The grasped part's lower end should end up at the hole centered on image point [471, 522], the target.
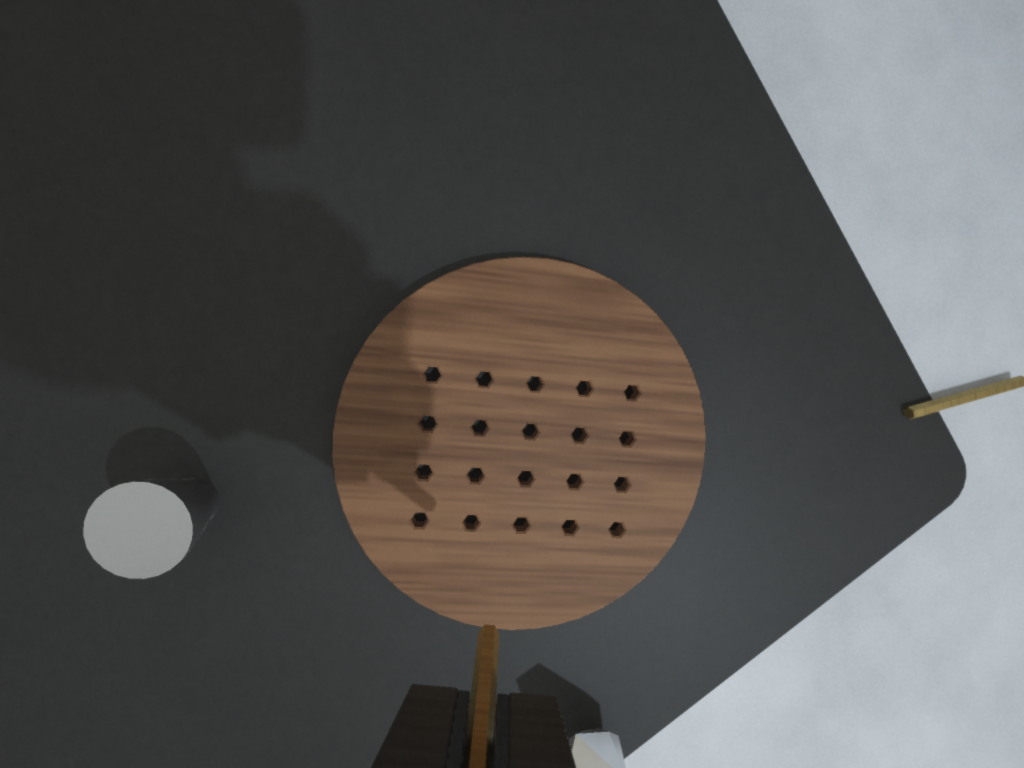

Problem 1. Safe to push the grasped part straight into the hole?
Not yet. Tilt the grasped part's back end 7 degrees right, pivoting on its tip. Move the grasped part 2.2 mm left and 9.8 mm closer to the camera. Then push it straight in.
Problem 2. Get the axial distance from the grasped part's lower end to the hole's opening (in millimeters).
33.7 mm
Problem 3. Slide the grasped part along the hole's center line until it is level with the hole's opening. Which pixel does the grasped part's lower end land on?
(481, 555)
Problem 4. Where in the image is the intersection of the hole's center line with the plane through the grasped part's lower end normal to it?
(474, 588)
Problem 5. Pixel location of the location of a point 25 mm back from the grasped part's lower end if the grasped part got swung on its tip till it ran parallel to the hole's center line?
(499, 745)
